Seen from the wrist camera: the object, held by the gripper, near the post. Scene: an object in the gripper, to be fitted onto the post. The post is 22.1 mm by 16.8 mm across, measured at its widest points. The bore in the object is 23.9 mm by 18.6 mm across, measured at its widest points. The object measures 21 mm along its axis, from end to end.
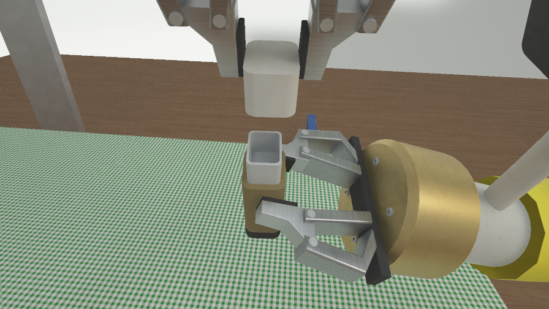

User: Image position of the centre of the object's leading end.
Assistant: (270, 98)

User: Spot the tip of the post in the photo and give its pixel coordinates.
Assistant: (264, 147)

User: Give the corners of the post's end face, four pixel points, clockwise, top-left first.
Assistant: (248, 130), (281, 131), (281, 165), (245, 164)

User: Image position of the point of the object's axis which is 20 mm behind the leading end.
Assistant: (271, 58)

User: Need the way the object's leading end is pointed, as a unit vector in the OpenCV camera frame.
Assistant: [-0.02, 0.69, 0.73]

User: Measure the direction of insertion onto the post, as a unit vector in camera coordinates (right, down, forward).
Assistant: [-0.03, 0.64, 0.76]

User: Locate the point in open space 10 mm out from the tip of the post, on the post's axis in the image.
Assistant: (264, 132)

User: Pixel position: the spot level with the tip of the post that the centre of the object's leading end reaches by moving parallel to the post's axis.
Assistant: (269, 128)

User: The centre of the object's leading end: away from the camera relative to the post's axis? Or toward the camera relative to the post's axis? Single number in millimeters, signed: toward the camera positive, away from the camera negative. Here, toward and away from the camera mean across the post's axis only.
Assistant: -12.8

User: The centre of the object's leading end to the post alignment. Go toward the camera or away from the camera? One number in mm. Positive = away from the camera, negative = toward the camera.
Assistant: -12.8

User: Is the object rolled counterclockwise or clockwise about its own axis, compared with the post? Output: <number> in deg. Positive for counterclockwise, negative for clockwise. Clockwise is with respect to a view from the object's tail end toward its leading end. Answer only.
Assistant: 0

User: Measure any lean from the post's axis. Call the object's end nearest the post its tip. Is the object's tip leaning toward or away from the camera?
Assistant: It's leaning toward the camera.

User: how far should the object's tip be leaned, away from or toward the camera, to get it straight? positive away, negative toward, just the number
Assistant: +3°

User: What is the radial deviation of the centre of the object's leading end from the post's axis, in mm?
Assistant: 13.0 mm
